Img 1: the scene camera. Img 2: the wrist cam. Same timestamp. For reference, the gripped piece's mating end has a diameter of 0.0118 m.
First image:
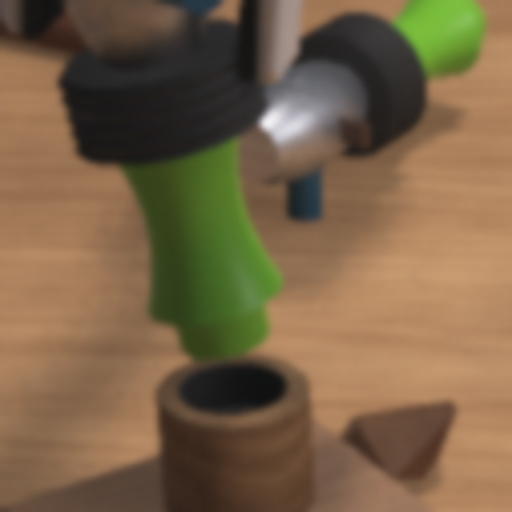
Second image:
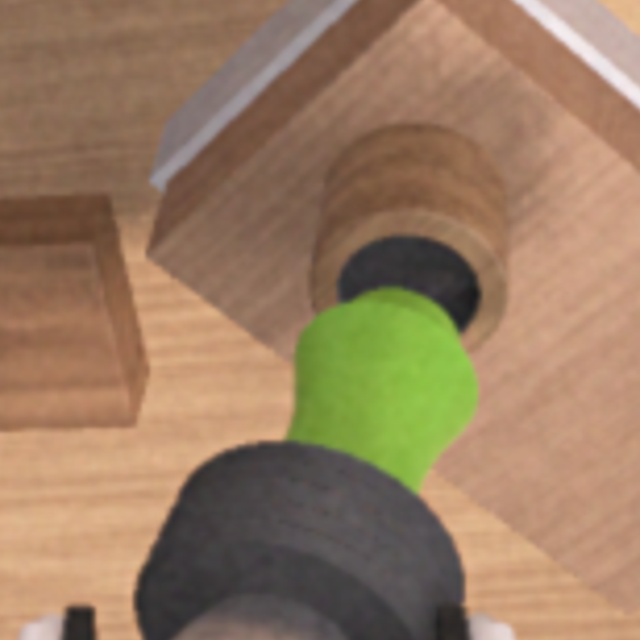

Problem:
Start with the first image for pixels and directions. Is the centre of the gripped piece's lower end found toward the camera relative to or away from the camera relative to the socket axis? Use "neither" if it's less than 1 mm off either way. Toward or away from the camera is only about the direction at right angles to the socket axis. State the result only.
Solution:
neither
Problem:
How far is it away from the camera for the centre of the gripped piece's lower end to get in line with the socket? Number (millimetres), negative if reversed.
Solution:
-0.2
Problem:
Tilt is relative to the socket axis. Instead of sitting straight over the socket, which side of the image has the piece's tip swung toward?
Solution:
Right
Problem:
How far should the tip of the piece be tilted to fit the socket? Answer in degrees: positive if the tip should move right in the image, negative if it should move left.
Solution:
-9.8°
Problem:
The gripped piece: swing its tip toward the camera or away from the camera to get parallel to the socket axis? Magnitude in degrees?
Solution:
away, 4.3 deg
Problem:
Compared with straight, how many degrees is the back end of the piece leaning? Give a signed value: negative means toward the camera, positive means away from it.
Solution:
+4.3°
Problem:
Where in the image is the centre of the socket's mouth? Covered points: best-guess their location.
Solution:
(232, 388)
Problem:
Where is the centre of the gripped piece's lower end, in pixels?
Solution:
(226, 340)
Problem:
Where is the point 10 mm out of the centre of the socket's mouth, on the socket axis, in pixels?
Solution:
(228, 318)
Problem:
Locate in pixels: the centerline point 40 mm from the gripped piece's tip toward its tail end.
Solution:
(151, 46)
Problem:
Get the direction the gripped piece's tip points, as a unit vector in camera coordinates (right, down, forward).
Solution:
[0.22, 0.91, 0.36]
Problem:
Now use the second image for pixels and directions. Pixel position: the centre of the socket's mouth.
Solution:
(408, 293)
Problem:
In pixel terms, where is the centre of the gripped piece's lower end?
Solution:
(400, 337)
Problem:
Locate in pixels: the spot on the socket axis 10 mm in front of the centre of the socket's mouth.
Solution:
(403, 359)
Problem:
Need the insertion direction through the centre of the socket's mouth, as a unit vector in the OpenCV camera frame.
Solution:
[0.11, -0.51, 0.85]
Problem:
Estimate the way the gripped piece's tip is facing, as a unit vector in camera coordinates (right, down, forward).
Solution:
[0.30, -0.49, 0.82]
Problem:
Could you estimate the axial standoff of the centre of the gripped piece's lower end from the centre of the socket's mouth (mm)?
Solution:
6.7 mm
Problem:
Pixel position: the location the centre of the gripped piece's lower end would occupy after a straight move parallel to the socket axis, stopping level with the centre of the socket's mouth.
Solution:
(403, 293)
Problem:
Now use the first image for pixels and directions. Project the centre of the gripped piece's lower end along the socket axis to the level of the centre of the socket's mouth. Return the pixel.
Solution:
(229, 387)
